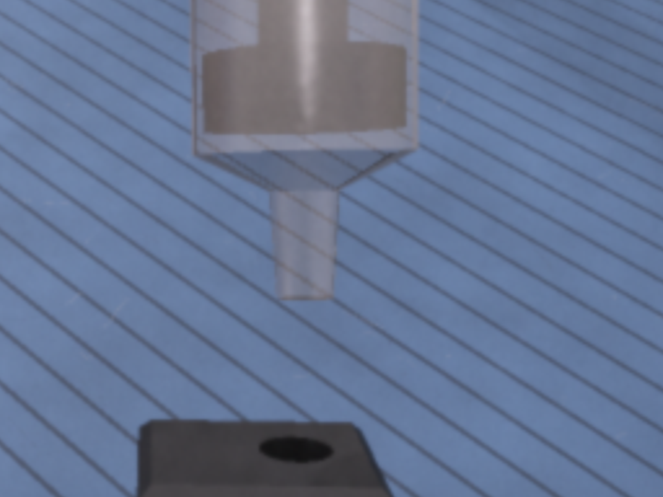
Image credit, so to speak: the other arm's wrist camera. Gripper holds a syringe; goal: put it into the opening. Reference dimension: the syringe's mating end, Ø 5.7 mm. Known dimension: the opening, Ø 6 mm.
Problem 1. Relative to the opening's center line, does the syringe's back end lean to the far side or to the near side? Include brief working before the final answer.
If it were straight, the syringe would be seen about 77° from end-on
It's seen about 85° from end-on
Its back end leans 85 - 77 = 8° to the far side, so its leading end points to the near side
Answer: far side

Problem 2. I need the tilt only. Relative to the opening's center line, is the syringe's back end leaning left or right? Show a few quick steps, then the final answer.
Leading end at [304, 298]
20 mm back along its center line: [302, 47]
If it were straight, that would be at [315, 46]
The difference has a component of 12.6 px left
At about 12.93 px/mm, that's 12.6 / 12.93 = 1.0 mm
Its back end leans asin(1.0 / 20) = 3° that way, so its leading end points right
Answer: left

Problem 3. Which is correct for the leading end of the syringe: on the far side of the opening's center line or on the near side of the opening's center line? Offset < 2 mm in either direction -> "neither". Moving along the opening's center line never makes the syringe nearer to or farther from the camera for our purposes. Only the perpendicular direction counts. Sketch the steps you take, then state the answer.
Leading end at [304, 298], opening at [295, 449]
Gap along the axis ≈ 11.7 mm
Pushed straight in, it lands at [299, 434]
Its miss has a component of 14.8 px to the far side
Scale that way ≈ 4.21 px/mm
Offset = 14.8 / 4.21 = 3.5 mm
Answer: far side

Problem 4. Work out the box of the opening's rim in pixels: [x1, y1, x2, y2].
[258, 436, 333, 462]

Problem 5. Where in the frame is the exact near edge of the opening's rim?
[295, 462]

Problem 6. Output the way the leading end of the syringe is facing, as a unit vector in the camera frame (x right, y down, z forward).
[0.02, 1.00, 0.08]

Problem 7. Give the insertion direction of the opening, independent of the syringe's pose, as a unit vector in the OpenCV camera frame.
[0.00, 0.97, 0.23]

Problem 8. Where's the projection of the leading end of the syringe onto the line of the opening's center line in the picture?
[301, 308]
